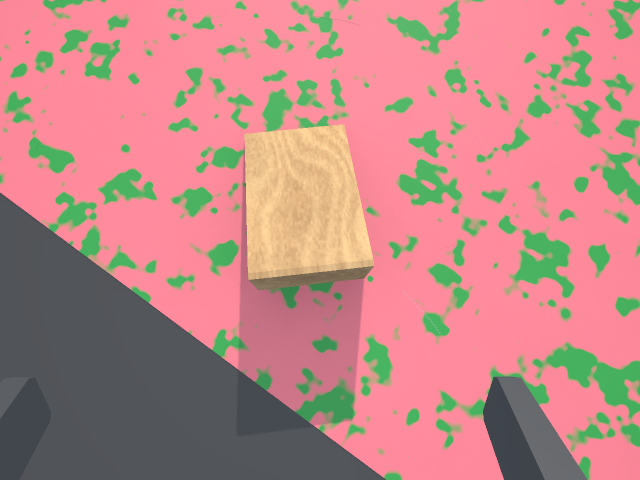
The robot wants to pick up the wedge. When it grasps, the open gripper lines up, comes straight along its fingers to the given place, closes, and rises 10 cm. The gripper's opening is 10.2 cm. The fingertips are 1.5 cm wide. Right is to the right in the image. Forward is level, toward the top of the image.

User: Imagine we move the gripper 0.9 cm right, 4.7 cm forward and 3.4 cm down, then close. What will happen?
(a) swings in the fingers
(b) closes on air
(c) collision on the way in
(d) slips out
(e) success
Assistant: e

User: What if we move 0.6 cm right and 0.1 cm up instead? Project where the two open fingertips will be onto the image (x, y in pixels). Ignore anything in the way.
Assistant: [68, 395] and [516, 394]
